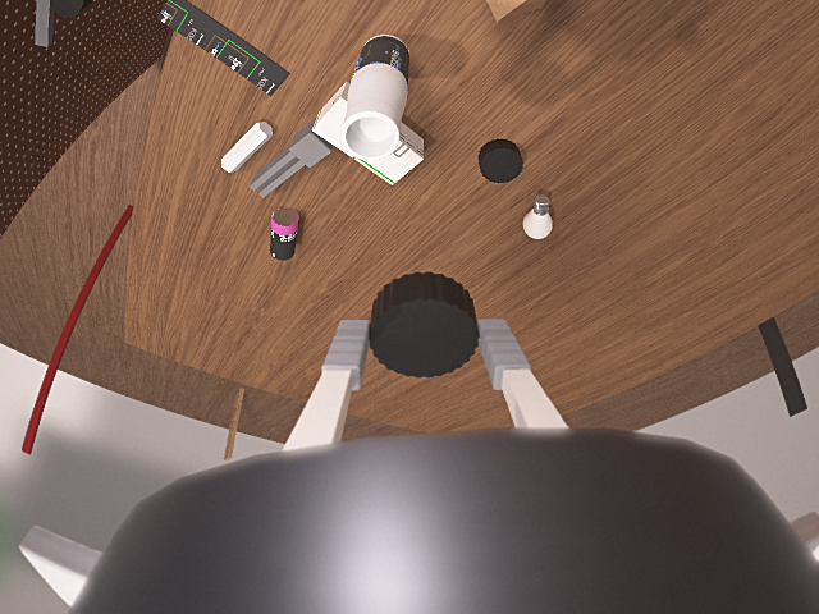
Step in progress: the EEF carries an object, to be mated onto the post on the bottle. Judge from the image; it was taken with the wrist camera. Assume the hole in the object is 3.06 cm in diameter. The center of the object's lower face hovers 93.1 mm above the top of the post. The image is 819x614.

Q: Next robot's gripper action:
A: Swing the object's tail end 15° farther from the camera, pivoting on its leading end. Move the object 27 mm left and 11 mm closer to the camera. Then guide it straight on.
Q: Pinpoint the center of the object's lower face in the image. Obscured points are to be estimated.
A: (423, 313)
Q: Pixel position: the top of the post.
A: (369, 137)
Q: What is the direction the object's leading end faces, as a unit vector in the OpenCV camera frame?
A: [0.00, -0.64, 0.76]
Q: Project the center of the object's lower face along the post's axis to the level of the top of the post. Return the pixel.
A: (422, 159)
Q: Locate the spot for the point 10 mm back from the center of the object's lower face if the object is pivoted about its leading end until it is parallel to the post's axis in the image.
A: (423, 338)
